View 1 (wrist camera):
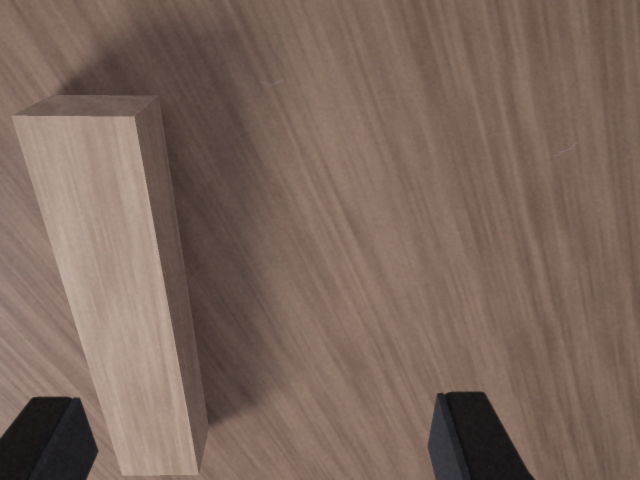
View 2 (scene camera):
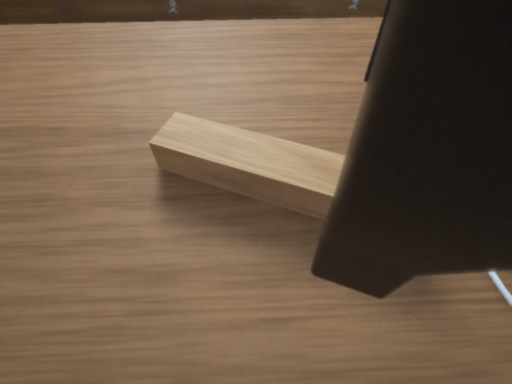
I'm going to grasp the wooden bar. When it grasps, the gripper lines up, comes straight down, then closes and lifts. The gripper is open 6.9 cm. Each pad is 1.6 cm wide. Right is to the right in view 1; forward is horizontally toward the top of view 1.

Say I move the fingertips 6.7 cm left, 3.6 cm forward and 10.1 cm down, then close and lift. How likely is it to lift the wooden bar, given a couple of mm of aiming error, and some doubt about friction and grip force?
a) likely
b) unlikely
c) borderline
a

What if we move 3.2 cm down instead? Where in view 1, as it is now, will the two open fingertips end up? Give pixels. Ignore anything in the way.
(139, 322) and (404, 320)

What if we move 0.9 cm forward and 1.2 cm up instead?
(50, 443) and (452, 438)
